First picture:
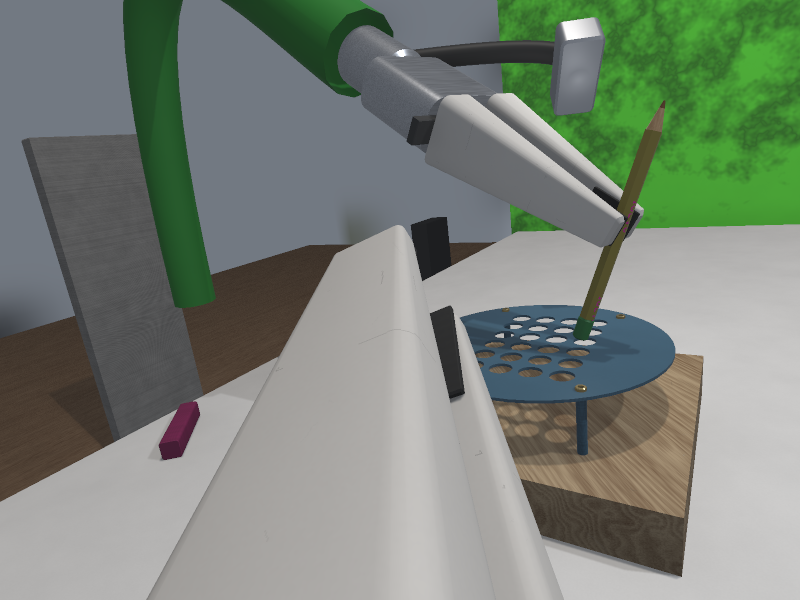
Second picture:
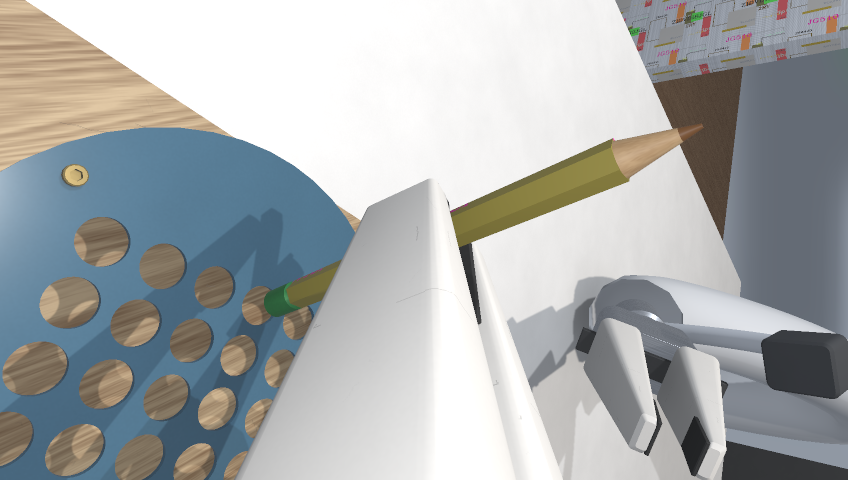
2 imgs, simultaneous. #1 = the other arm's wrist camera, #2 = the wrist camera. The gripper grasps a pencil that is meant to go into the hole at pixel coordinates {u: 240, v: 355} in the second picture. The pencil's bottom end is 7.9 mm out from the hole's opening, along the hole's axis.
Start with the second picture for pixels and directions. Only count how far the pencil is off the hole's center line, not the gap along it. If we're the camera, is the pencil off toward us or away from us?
away from us
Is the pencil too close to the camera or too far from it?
Too far
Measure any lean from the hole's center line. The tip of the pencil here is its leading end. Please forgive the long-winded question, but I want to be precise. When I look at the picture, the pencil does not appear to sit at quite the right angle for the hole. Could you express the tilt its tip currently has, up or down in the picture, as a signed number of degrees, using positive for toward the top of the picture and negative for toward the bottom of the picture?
-18°
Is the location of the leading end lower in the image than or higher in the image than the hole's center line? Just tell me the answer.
Higher
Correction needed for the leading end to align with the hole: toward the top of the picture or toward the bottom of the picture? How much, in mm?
17.3 mm down
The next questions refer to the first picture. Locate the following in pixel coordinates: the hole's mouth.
(548, 348)
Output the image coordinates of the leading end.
(579, 338)
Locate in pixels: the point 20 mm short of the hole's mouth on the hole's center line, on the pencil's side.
(546, 315)
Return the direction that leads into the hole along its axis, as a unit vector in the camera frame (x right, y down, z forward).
[0.12, 0.96, 0.27]
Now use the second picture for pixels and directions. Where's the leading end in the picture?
(274, 304)
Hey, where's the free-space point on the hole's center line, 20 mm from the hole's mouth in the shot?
(277, 367)
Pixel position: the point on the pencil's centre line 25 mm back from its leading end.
(325, 282)
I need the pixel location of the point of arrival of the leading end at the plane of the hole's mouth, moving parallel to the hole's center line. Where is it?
(260, 301)
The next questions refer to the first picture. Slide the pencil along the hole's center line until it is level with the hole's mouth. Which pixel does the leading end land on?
(580, 351)
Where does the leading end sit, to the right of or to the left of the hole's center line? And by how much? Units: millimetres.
16.8 mm right
